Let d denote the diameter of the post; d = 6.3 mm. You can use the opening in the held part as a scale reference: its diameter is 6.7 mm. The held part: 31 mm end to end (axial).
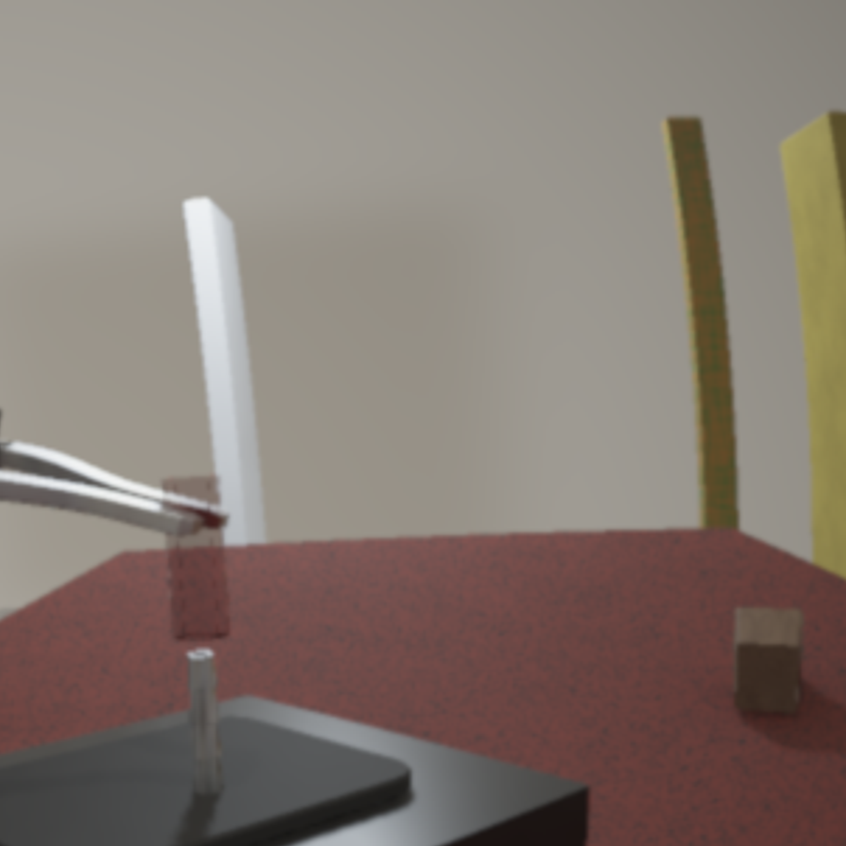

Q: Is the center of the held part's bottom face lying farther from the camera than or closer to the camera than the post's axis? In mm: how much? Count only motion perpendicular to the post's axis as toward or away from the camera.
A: Hard to tell from this view: probably between 10.0 mm closer and 2.0 mm farther. A closer look or another angle would help.
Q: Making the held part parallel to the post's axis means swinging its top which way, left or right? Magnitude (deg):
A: 1 deg left
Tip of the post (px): (200, 654)
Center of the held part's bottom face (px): (201, 636)
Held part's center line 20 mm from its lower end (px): (194, 534)
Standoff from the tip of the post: 4.3 mm
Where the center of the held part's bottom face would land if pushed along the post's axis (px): (203, 657)
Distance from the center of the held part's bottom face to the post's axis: 3.8 mm
